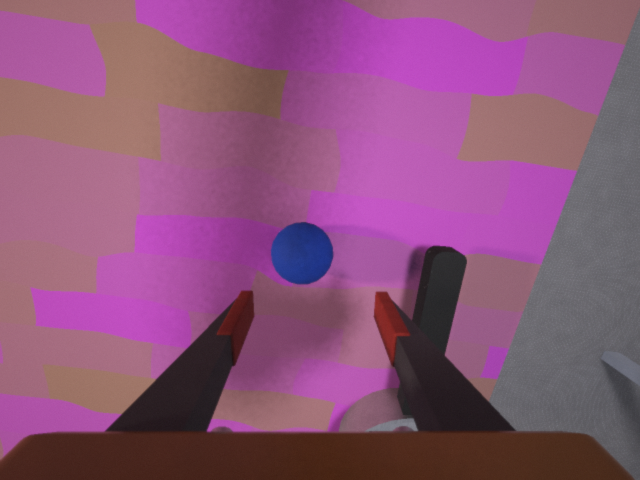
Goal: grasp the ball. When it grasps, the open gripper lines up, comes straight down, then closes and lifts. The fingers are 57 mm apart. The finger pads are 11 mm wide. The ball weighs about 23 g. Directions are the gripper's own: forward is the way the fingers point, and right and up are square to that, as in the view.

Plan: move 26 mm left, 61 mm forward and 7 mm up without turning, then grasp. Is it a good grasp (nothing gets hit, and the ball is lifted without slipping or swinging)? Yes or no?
No

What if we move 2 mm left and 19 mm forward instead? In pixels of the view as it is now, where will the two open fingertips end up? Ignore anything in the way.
[257, 286] and [363, 287]

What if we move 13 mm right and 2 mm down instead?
[281, 307] and [401, 308]

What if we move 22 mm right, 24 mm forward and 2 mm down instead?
[302, 286] and [404, 287]

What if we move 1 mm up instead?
[253, 301] and [374, 302]
